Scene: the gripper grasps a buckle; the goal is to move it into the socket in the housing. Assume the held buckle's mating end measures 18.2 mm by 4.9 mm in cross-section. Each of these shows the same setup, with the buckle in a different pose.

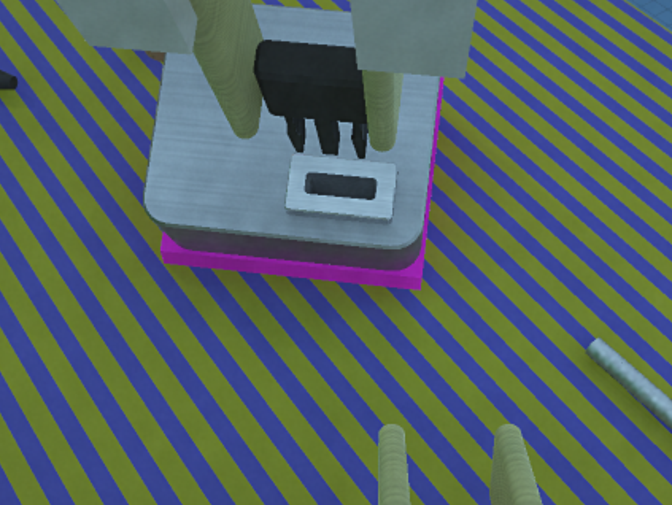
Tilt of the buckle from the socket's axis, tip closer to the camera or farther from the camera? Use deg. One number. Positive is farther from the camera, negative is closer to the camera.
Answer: 0
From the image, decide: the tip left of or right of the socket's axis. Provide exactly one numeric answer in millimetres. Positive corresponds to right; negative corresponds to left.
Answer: 0.0
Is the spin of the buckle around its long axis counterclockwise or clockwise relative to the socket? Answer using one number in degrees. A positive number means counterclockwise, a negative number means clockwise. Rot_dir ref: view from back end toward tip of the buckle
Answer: 0
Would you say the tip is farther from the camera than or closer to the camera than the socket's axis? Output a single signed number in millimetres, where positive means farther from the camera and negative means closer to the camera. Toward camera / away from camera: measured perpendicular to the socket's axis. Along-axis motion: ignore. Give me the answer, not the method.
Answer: 0.0
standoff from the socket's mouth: 28.8 mm

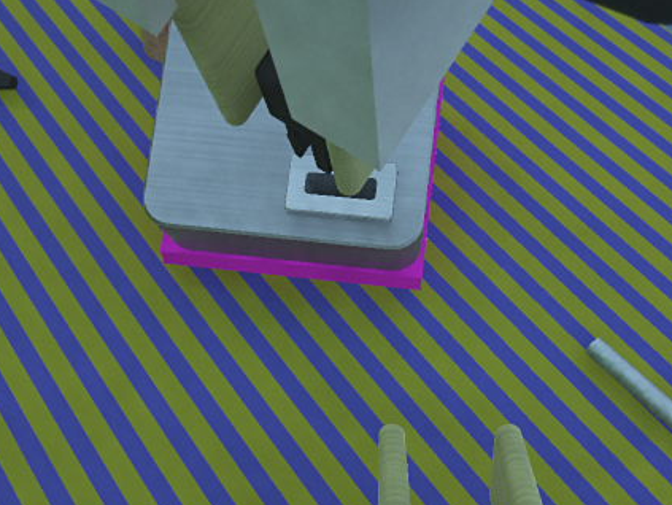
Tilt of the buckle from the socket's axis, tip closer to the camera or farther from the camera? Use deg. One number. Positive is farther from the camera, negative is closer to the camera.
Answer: 0
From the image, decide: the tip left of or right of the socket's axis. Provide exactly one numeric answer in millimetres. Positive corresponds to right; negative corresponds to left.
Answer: -1.5
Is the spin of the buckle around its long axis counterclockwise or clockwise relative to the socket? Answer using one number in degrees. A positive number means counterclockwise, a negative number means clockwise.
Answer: -26
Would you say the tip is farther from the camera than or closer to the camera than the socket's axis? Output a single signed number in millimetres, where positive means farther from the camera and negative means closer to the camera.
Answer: -3.3
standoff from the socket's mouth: 26.5 mm

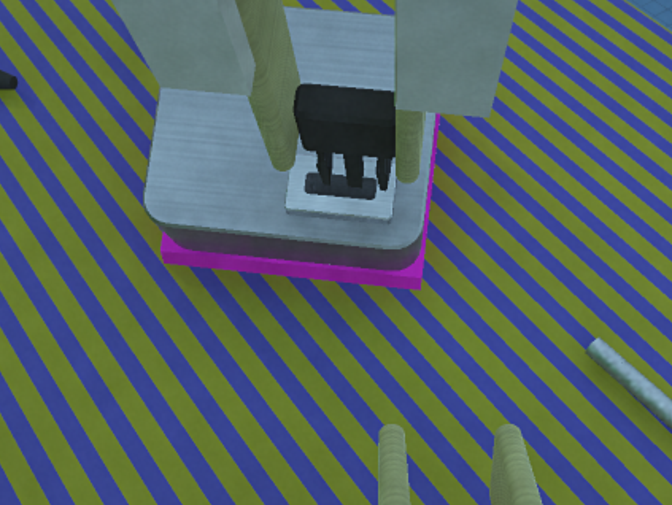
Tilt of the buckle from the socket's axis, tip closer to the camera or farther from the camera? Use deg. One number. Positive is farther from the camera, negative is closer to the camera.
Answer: -3
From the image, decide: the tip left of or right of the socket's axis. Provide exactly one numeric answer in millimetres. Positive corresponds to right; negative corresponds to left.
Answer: 4.3
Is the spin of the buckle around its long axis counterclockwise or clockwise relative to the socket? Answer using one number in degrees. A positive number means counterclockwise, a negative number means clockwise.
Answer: 0
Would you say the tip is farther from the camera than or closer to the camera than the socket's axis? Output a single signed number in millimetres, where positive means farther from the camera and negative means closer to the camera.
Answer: -2.6
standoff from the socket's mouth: 10.5 mm

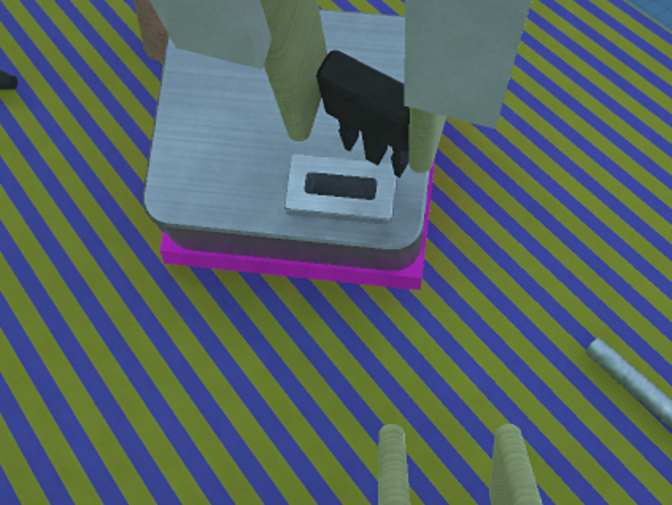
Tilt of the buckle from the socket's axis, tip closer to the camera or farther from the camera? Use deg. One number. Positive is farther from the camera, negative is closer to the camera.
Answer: 1
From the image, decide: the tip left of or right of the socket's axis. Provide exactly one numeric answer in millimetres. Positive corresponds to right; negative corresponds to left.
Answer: 10.5
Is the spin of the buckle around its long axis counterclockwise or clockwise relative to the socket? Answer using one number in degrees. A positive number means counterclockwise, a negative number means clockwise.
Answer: -23
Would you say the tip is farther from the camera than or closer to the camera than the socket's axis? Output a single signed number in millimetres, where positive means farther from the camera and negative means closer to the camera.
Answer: 2.6
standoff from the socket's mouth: 11.5 mm

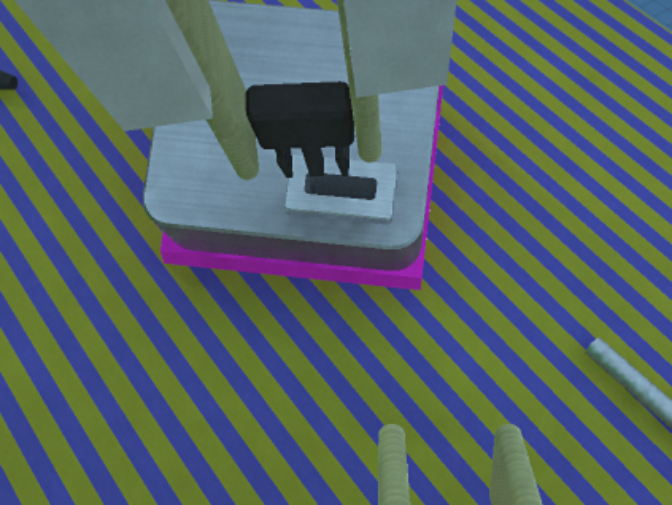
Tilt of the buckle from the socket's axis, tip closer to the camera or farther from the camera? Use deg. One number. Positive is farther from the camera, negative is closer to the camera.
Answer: 0
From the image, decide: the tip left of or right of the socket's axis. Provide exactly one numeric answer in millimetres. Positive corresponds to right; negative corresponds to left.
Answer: -4.8
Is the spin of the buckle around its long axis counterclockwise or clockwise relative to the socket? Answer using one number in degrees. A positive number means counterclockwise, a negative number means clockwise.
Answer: 8
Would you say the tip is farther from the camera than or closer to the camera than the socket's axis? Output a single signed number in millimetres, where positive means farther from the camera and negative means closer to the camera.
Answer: 3.3
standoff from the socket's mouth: 8.6 mm

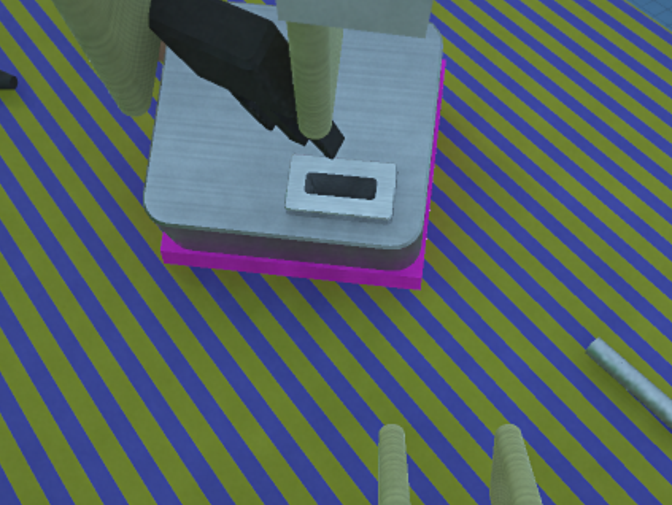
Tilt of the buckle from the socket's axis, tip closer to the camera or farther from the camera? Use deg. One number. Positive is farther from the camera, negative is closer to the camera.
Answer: -5
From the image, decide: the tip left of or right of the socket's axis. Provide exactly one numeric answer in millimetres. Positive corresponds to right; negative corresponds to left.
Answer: -4.9
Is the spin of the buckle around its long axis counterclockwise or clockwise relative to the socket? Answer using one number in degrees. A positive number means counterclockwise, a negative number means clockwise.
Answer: -23
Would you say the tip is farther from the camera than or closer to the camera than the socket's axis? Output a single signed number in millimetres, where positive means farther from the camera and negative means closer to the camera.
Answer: -9.9
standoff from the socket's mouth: 62.9 mm

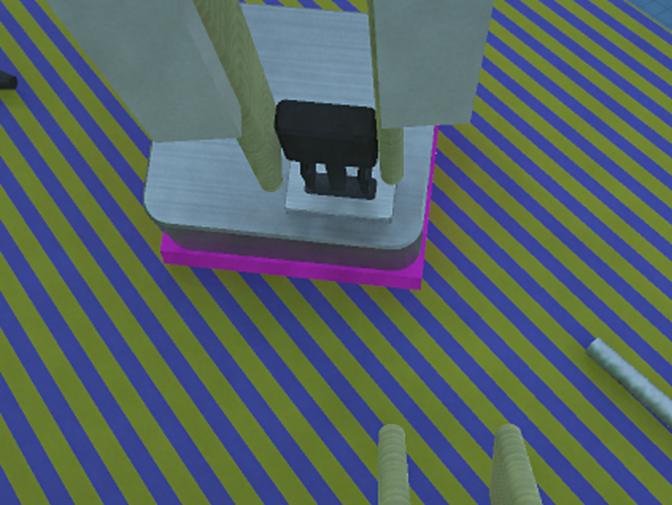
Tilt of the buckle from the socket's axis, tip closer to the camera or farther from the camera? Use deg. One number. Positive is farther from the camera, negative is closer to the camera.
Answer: 0
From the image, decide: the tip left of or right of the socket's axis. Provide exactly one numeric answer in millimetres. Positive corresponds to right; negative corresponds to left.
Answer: -0.2
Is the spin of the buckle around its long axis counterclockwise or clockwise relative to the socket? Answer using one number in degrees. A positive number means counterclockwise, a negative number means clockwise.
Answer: 0
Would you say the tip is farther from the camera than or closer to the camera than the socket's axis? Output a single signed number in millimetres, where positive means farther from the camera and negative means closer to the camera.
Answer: -0.1
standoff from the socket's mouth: 3.1 mm

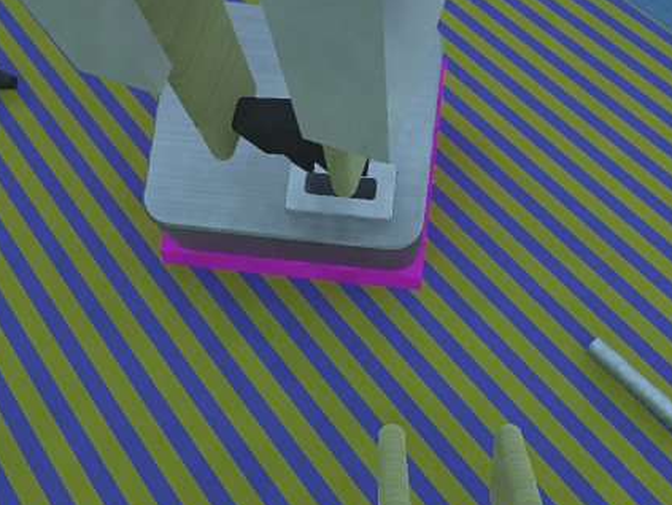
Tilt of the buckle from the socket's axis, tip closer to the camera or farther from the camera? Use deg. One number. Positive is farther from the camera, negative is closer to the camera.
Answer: 2
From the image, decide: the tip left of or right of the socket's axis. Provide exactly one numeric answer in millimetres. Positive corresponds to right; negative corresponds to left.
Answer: 0.5
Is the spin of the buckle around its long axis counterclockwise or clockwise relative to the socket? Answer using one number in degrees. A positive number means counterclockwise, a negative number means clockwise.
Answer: -2
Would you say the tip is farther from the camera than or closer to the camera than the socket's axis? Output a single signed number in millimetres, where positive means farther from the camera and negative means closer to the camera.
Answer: 2.1
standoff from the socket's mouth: 9.8 mm
